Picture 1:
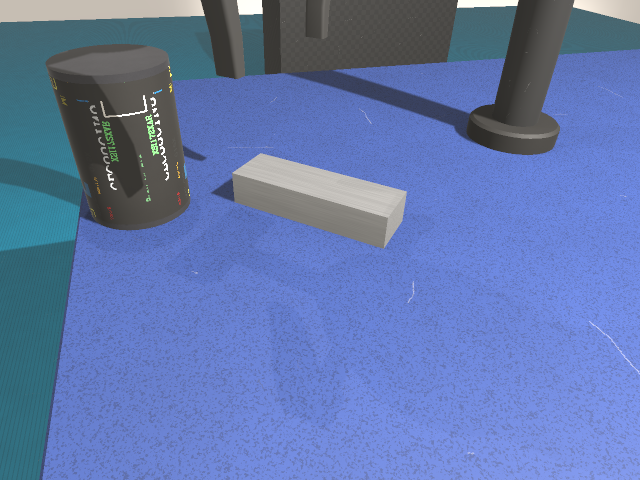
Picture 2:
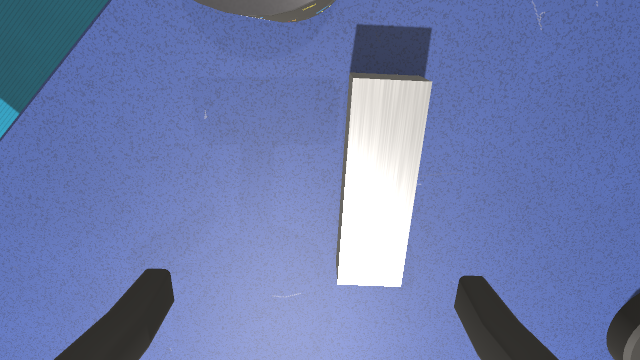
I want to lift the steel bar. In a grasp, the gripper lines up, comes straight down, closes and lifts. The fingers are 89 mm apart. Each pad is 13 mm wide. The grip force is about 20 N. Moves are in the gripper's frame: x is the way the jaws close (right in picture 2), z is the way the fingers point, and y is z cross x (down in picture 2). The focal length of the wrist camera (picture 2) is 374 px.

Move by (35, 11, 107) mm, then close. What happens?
It's held firmly, and lifts cleanly.

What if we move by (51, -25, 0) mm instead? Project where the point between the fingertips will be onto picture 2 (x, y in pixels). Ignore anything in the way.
(491, 223)

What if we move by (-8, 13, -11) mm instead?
(287, 346)

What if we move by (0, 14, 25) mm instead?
(315, 278)

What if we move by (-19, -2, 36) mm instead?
(267, 227)
